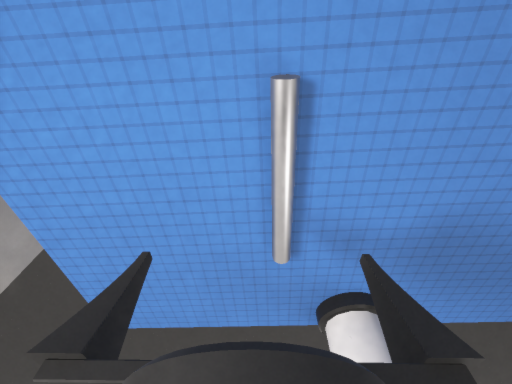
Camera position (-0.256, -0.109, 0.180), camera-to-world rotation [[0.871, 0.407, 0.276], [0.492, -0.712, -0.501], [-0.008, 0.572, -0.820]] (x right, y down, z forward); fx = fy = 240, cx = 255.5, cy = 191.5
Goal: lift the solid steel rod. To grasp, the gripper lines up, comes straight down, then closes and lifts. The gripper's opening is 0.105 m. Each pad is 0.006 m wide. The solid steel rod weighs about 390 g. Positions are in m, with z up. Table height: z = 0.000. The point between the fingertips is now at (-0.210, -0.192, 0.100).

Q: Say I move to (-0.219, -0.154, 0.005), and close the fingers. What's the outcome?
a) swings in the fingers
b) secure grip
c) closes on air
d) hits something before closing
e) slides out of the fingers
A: a
